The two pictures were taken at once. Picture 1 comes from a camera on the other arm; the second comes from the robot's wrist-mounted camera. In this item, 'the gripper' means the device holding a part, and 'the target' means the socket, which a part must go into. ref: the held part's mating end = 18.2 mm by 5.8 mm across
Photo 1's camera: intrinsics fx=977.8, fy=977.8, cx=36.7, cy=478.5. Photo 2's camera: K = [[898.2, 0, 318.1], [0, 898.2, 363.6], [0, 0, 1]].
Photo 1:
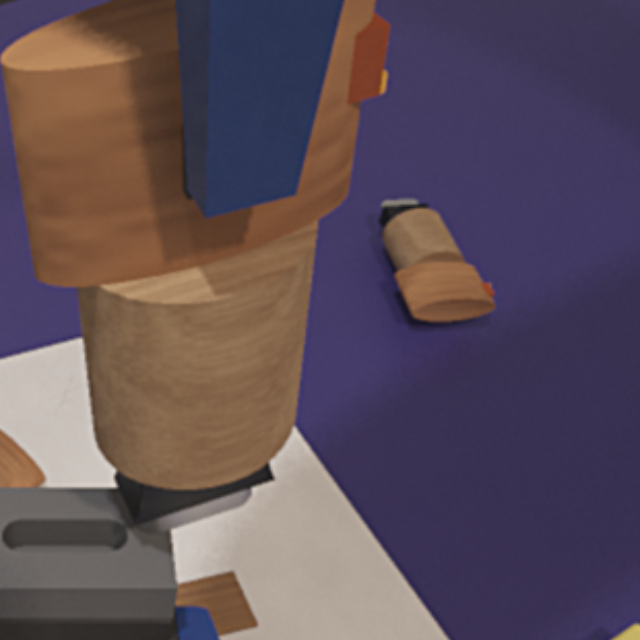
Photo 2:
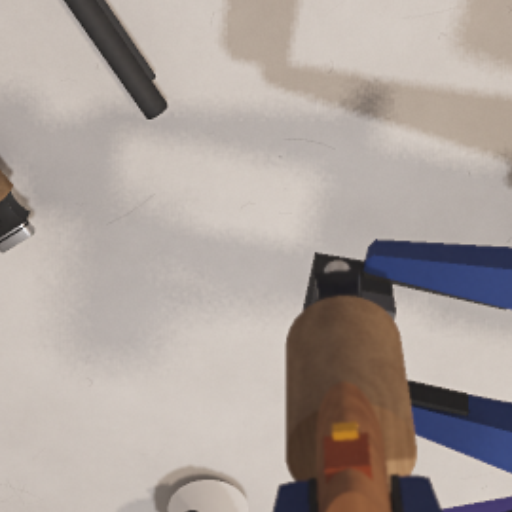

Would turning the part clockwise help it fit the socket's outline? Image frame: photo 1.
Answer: Yes.

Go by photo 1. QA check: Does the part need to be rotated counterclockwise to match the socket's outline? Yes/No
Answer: No

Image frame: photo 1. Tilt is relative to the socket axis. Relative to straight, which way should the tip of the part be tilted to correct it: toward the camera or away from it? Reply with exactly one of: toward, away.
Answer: toward

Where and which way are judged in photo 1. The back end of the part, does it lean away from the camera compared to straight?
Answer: No

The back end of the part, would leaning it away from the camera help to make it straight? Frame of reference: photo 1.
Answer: Yes

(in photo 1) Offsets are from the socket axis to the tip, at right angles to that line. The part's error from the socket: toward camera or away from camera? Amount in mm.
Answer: Away from camera, 7 mm.

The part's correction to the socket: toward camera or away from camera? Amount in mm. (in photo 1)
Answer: Toward camera, 7 mm.

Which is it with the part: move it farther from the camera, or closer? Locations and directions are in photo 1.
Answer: Move it closer to the camera, 7 mm.

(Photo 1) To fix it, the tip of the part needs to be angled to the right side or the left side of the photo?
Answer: It needs to be angled to the left side.

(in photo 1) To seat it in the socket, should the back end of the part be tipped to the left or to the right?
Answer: right

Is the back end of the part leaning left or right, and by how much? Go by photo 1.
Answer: Left, 6°

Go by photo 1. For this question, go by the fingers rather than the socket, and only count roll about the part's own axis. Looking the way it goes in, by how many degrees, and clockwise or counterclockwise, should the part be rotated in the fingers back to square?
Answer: It should be rotated 3° clockwise back to square.

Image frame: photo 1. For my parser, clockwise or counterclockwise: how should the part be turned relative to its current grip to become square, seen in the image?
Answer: clockwise

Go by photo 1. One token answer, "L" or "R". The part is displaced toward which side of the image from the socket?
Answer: R

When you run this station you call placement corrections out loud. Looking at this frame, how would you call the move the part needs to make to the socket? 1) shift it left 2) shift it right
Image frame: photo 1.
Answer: 1
